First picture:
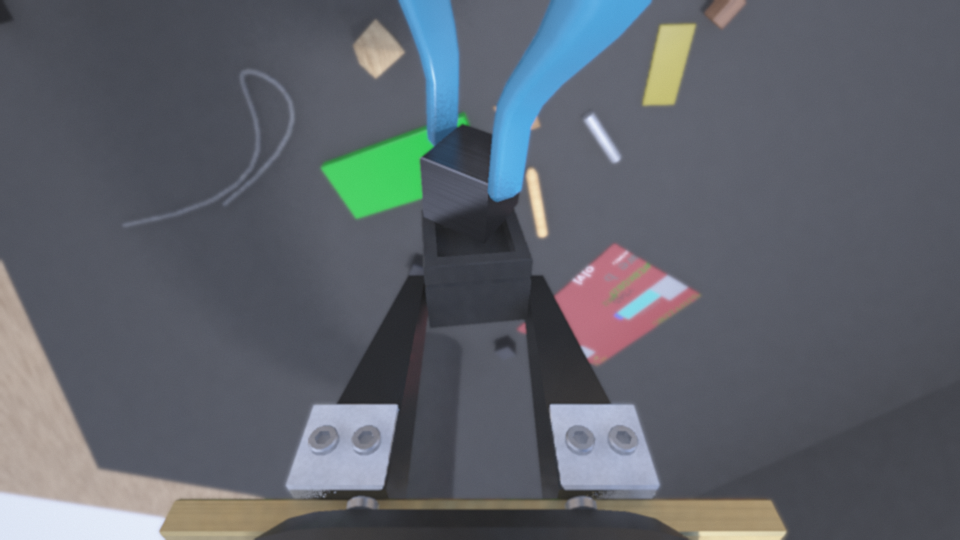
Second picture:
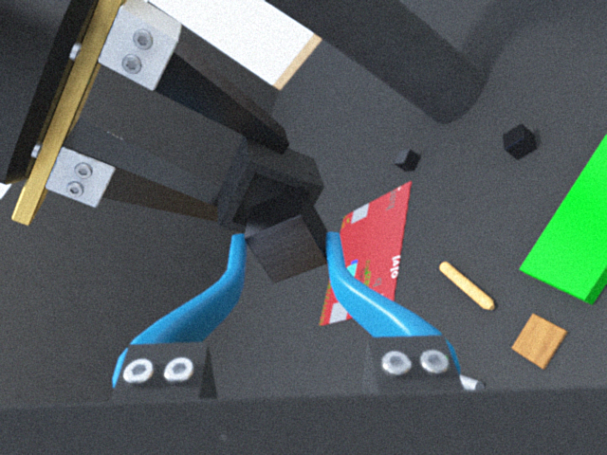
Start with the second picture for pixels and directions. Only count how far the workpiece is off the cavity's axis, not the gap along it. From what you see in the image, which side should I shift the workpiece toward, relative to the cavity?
The left

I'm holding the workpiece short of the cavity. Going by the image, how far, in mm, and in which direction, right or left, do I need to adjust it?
5.8 mm, left

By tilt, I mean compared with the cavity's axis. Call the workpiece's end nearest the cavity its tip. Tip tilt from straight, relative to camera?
5° away from the camera.

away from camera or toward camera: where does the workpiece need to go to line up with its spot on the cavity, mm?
toward camera, 4.6 mm

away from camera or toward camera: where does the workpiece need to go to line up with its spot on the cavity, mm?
toward camera, 4.6 mm

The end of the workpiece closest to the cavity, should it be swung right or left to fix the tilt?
It should be swung left.

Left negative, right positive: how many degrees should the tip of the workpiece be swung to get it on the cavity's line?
-9°

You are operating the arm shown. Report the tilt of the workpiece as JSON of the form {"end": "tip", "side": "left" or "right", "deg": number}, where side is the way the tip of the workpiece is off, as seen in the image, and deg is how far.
{"end": "tip", "side": "right", "deg": 9}

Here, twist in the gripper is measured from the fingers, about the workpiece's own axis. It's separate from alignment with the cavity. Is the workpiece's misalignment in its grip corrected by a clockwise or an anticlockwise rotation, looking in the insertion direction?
Clockwise

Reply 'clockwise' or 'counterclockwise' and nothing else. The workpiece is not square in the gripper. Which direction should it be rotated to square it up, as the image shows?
clockwise

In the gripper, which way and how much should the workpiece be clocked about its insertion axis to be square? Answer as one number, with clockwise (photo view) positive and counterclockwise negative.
26°
